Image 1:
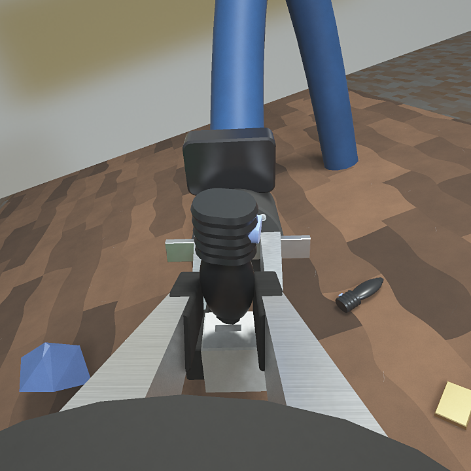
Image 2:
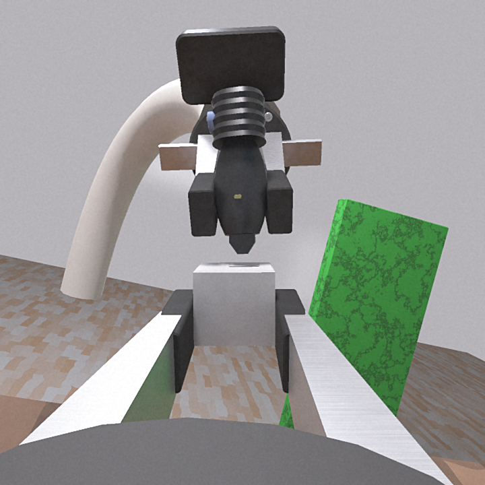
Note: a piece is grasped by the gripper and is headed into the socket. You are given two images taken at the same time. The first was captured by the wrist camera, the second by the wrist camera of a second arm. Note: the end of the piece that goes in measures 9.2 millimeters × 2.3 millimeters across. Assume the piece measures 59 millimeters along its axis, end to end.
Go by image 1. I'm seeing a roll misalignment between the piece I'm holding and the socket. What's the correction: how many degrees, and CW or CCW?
10.5° CCW

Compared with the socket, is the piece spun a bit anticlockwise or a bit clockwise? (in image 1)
clockwise

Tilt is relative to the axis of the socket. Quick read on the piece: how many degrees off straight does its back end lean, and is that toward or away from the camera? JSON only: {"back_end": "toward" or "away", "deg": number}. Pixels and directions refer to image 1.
{"back_end": "toward", "deg": 11.0}

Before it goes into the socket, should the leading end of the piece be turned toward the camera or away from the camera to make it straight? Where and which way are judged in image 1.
toward

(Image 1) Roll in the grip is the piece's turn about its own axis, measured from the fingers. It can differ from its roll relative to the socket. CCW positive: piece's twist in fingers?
-10.5°

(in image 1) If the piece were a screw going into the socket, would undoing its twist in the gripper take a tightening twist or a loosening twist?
It would take a loosening twist of 10.5 degrees.

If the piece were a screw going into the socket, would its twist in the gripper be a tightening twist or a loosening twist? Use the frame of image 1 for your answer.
It would be a tightening twist of 10.5 degrees.

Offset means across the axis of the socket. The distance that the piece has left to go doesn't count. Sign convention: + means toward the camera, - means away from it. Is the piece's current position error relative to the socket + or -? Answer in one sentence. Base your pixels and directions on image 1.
The error is +.
